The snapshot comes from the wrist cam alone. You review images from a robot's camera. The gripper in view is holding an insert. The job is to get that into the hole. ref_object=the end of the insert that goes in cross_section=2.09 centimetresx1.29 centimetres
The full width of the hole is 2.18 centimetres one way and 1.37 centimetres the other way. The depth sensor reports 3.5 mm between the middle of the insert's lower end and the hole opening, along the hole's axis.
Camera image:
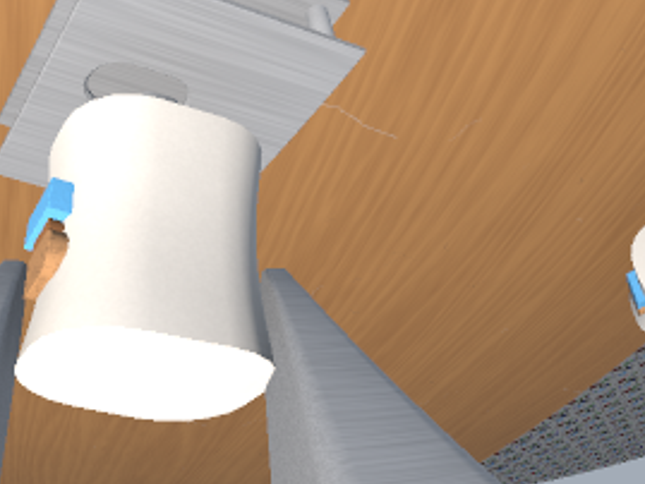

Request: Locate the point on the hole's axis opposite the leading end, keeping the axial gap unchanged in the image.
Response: (137, 106)

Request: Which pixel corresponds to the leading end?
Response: (157, 102)

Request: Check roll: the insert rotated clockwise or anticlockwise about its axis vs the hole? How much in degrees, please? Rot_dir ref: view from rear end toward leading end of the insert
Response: 3 degrees anticlockwise

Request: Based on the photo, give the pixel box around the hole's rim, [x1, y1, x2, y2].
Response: [87, 64, 187, 120]

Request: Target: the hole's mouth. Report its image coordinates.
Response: (137, 93)

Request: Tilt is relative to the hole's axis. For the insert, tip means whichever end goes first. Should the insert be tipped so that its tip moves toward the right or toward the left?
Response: Its tip should move toward the left.

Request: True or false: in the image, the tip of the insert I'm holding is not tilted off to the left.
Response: True

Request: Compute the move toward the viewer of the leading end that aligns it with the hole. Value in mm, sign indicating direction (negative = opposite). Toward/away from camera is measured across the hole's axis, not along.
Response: -0.8

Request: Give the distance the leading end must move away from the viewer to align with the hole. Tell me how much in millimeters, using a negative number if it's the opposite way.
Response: +0.8

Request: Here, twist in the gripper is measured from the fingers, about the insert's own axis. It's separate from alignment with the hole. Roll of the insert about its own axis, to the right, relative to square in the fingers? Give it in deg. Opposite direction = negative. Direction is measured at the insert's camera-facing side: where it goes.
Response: +20

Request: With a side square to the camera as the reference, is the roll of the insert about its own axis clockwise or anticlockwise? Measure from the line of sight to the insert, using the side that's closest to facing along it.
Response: Clockwise

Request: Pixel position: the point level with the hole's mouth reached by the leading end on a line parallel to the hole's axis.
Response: (156, 90)

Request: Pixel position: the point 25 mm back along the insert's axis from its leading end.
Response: (153, 201)
